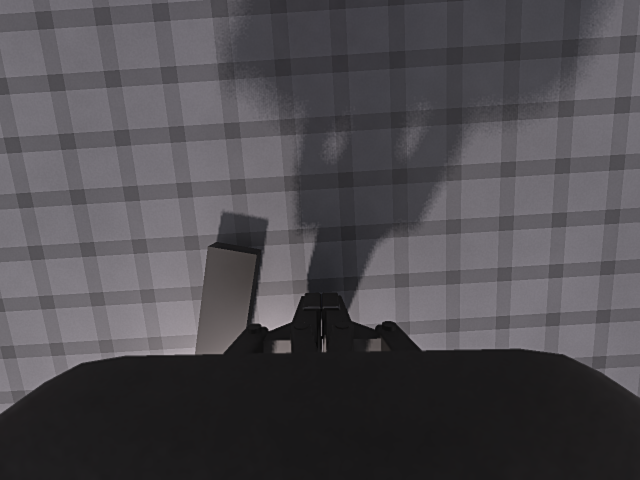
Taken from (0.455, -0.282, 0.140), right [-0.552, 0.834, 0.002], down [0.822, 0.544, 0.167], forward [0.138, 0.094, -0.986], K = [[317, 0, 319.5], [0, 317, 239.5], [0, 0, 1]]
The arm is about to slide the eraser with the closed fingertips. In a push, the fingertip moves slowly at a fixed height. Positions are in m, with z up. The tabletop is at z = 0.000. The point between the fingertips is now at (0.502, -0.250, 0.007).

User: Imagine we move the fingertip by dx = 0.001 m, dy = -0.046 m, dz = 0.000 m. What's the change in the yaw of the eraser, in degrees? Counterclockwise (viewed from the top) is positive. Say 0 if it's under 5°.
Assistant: 36
